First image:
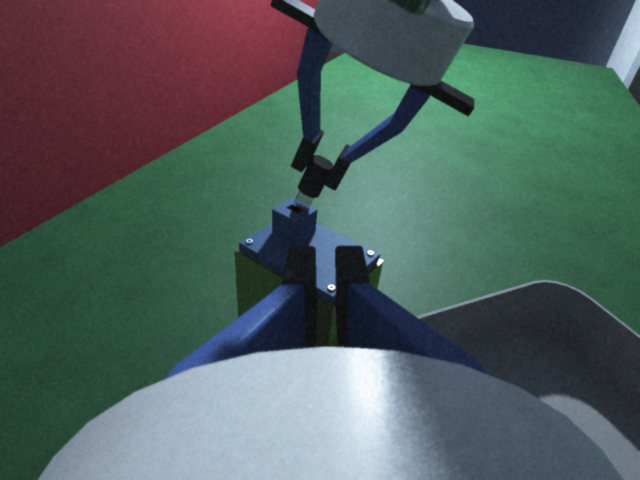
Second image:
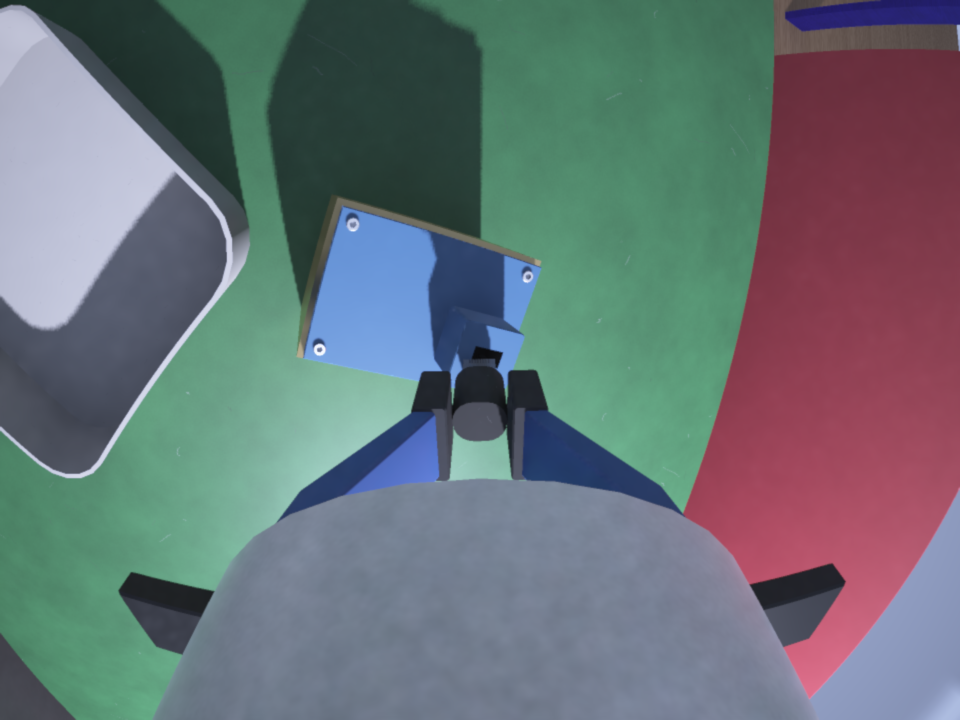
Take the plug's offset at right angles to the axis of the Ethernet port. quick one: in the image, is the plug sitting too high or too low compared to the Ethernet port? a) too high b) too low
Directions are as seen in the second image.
b
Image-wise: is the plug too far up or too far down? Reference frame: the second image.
Too far down
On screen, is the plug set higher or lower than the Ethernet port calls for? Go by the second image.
lower
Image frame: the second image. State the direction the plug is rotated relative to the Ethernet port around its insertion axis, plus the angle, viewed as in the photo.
counterclockwise, 20°
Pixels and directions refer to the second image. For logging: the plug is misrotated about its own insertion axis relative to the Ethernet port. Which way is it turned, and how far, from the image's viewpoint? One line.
counterclockwise 20 degrees
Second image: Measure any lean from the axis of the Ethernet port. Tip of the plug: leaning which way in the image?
Right
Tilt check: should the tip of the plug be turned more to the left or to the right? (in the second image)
left
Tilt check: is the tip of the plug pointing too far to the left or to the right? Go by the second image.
right
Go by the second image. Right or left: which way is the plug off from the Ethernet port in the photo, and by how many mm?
Left, 3.8 mm
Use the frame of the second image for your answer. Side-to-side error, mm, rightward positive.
-3.8 mm
